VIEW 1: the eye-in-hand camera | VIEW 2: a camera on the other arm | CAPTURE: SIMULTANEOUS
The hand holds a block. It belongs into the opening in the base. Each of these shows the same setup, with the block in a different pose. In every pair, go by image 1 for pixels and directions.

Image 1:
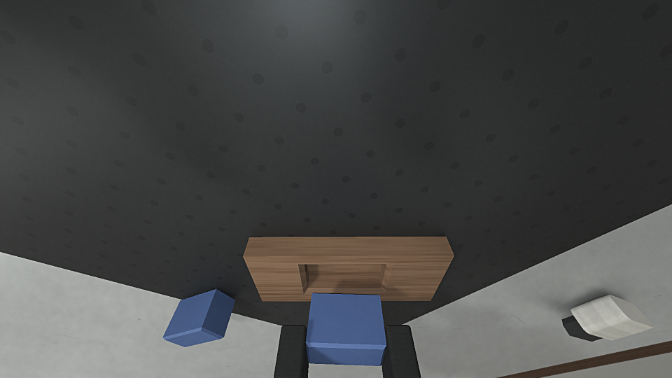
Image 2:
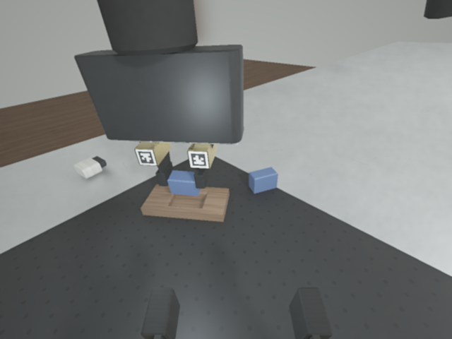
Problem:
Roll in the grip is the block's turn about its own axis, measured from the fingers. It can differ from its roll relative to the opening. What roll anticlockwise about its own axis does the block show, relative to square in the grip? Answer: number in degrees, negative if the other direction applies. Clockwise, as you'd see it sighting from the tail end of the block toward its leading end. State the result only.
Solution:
0

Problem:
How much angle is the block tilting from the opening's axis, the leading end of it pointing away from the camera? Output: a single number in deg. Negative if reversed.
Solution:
8

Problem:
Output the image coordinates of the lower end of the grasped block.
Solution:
(345, 302)

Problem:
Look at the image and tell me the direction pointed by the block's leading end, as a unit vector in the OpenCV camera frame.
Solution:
[0.03, -0.54, 0.84]

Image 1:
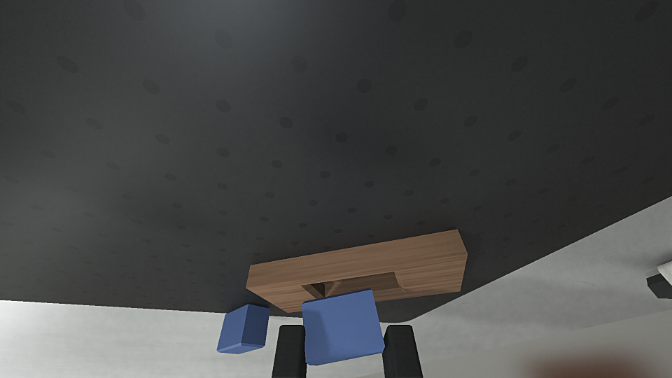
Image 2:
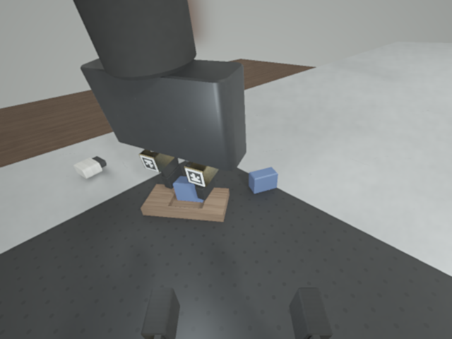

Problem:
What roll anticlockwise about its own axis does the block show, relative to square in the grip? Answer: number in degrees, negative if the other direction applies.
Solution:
9

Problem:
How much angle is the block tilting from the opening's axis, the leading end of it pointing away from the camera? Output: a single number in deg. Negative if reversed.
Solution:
-4

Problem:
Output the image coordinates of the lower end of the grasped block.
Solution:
(338, 298)

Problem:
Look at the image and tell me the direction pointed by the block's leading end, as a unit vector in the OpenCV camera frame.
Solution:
[-0.15, -0.79, 0.60]

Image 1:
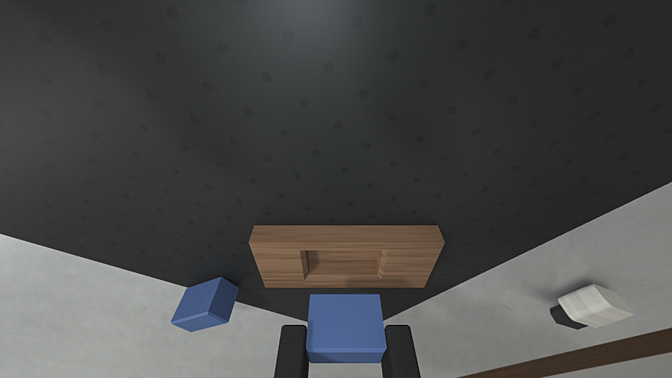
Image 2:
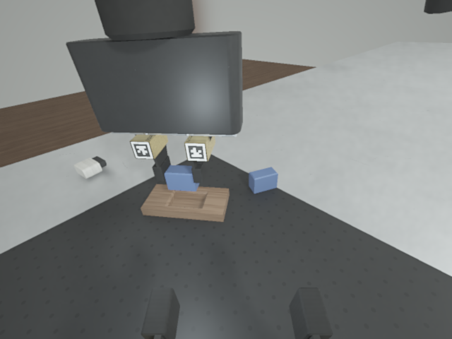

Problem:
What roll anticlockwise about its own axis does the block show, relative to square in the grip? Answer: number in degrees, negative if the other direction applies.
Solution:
0

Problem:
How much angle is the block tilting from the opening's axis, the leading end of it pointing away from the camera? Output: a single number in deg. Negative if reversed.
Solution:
0

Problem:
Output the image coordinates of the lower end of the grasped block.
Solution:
(344, 300)

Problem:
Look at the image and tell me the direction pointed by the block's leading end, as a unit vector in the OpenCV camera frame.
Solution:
[0.00, -0.65, 0.76]
